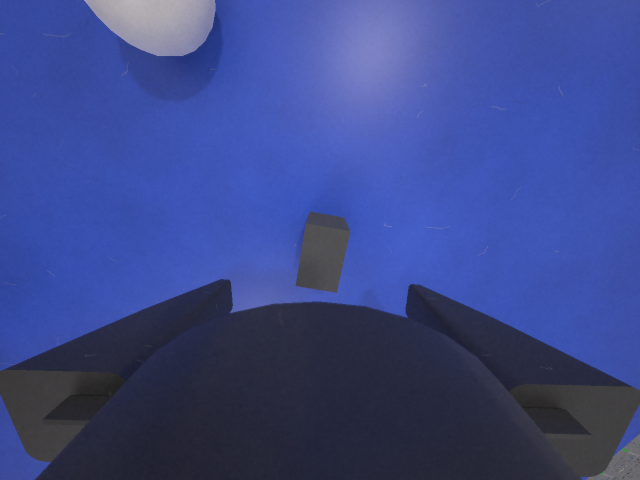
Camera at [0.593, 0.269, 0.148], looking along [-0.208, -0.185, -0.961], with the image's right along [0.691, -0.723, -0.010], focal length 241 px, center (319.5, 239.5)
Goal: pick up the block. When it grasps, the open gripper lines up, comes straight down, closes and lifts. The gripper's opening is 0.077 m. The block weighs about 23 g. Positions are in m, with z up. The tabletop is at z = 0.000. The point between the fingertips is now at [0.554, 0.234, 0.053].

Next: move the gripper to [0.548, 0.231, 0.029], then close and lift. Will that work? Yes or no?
Yes
